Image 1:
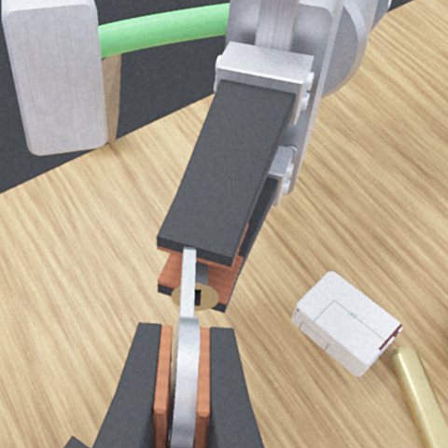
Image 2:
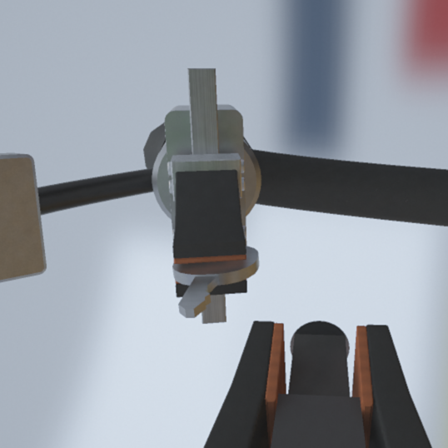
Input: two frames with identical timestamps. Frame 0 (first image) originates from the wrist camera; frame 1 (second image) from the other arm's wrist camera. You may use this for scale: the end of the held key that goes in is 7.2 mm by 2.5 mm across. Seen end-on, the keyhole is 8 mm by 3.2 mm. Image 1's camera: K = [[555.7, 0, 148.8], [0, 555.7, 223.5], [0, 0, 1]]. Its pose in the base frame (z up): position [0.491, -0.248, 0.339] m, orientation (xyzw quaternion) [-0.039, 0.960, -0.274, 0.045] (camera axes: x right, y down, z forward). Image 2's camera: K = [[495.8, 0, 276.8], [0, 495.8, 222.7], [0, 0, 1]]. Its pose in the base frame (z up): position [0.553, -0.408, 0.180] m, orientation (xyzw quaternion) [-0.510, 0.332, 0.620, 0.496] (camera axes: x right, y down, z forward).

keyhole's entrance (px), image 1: [195, 297]
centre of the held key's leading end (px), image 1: [188, 250]
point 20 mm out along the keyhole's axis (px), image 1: [192, 362]
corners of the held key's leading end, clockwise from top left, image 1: [183, 246], [195, 247], [194, 254], [183, 253]
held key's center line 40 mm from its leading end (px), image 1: [180, 423]
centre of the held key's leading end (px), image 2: [189, 313]
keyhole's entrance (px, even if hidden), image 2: [319, 347]
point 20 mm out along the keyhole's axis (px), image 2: [320, 307]
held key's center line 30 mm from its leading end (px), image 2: [214, 268]
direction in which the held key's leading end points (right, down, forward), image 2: [-0.08, 0.28, -0.96]
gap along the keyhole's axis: 9.9 mm
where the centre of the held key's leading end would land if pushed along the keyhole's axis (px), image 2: [178, 333]
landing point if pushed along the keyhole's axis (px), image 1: [190, 218]
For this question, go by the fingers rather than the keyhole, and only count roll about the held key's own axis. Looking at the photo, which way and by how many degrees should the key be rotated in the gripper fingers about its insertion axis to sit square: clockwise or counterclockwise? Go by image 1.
counterclockwise, 4°
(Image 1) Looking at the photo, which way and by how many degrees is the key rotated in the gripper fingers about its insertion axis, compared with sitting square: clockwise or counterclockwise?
clockwise, 4°
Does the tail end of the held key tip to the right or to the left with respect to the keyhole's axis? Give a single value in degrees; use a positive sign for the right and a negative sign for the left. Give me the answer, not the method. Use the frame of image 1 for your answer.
0
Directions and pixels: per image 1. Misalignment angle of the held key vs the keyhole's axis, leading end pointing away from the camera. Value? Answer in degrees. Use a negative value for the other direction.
1
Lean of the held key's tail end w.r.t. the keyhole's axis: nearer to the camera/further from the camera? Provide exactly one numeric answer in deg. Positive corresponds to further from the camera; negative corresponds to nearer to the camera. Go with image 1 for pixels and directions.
-1
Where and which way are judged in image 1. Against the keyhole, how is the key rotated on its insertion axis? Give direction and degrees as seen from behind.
Clockwise 4°
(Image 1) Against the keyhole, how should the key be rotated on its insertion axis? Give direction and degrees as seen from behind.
Anticlockwise 4°
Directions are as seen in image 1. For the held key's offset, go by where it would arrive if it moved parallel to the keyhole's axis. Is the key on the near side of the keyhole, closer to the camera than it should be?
Yes
